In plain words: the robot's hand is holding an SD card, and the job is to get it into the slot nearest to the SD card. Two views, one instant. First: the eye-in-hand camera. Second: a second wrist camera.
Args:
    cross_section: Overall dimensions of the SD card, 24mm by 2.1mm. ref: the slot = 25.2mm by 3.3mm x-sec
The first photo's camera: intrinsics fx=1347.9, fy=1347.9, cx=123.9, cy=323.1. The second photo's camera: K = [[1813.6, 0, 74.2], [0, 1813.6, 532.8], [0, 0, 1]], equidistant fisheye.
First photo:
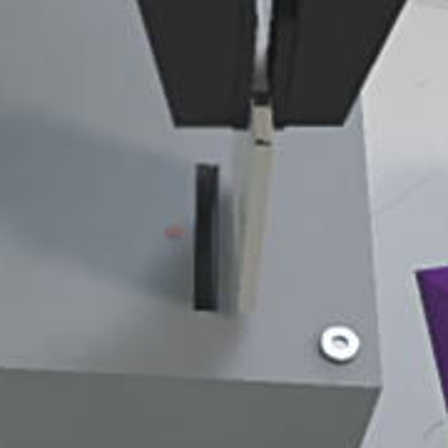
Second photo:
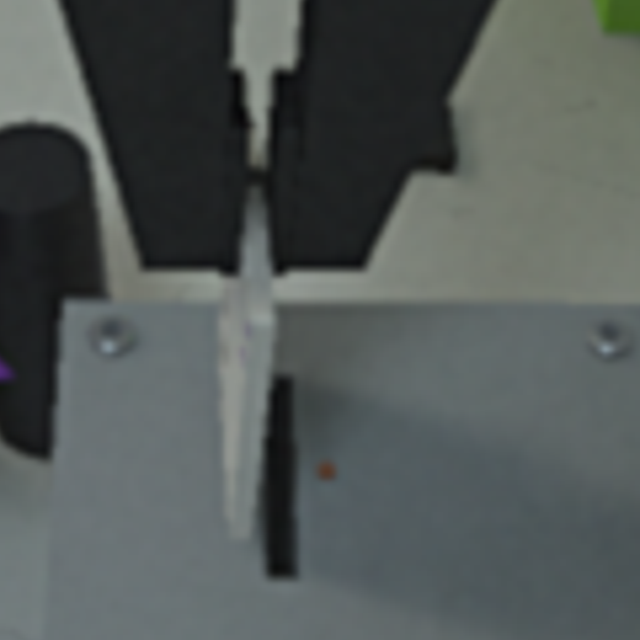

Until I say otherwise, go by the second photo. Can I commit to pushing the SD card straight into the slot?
Not yet. Swing the SD card's back end 3° left, pivoting on its lower end. Twist it 2° clockwise, as seen from its back end. Move the SD card 5 mm right and 2 mm closer to the camera. Then guide it straight in.
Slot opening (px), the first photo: (206, 234)
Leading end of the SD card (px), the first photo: (242, 238)
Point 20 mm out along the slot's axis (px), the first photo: (219, 136)
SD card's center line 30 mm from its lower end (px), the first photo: (257, 80)
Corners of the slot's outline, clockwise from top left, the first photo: (196, 163), (219, 164), (218, 310), (193, 309)
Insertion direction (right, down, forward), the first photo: [-0.03, 0.55, 0.83]
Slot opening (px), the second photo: (279, 472)
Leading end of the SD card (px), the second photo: (233, 438)
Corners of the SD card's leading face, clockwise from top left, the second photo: (217, 346), (238, 345), (250, 538), (229, 538)
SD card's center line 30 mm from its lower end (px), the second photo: (252, 230)
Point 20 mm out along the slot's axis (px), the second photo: (286, 342)
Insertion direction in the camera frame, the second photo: [0.06, 0.57, 0.82]
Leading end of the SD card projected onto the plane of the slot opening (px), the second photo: (233, 453)
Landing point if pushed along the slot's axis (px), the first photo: (240, 249)
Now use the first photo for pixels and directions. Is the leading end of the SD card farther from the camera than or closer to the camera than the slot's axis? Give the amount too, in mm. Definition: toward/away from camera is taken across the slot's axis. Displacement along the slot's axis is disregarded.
Closer, 2 mm
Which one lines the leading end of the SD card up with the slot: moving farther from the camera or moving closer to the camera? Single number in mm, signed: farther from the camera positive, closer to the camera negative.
2
